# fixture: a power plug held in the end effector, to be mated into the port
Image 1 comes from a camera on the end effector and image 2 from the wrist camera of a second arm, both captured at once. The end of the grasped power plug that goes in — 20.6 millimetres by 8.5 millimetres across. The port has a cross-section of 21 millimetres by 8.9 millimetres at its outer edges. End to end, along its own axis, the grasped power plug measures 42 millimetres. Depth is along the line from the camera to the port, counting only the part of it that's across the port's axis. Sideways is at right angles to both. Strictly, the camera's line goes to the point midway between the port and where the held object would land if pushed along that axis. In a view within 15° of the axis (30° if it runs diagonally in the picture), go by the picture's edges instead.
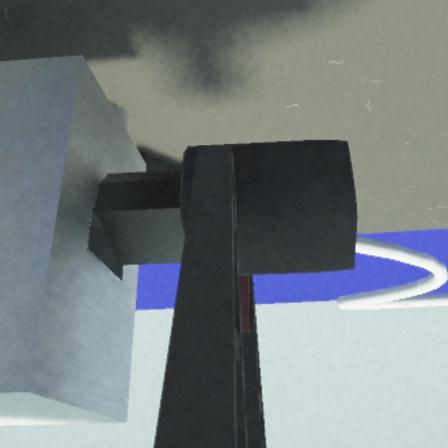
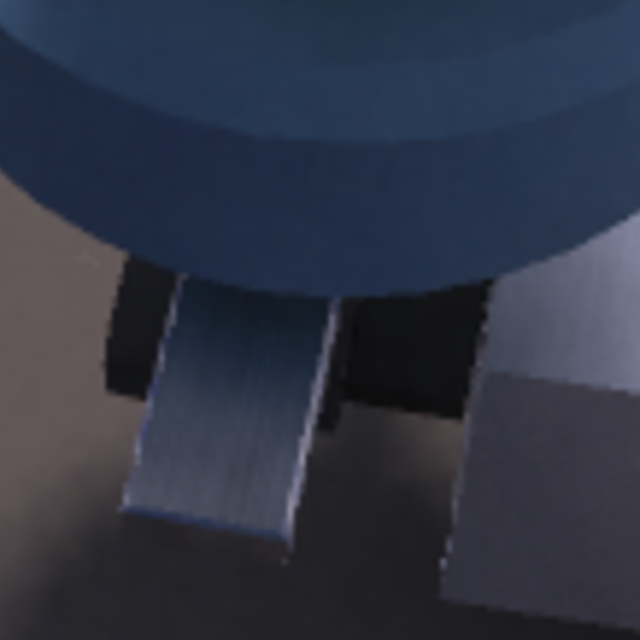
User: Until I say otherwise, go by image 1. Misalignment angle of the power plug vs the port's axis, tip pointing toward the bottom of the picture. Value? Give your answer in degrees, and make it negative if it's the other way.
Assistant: -1
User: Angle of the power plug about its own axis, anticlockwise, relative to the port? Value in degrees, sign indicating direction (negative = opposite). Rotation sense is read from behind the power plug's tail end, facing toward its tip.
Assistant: -9
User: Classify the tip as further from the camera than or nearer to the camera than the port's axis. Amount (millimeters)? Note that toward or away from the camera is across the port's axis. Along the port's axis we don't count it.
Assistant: Further, 0.4 mm
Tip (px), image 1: (112, 216)
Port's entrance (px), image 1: (108, 238)
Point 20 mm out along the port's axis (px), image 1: (221, 233)
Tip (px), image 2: (478, 342)
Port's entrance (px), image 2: (486, 319)
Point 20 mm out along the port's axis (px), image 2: (316, 294)
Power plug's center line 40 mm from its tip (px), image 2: (146, 287)
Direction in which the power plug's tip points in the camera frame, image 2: [0.98, 0.18, -0.11]
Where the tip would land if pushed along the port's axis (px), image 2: (481, 342)
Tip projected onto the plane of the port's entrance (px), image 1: (110, 216)
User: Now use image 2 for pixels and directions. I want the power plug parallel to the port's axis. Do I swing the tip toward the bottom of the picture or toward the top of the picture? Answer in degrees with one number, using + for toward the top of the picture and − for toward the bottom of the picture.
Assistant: +1
